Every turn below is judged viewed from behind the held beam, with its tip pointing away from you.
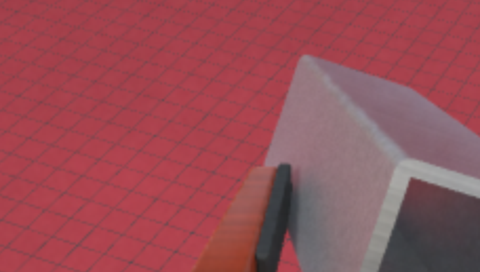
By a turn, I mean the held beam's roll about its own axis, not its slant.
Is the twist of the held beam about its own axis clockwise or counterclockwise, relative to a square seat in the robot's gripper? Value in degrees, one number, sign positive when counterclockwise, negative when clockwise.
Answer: -19.6
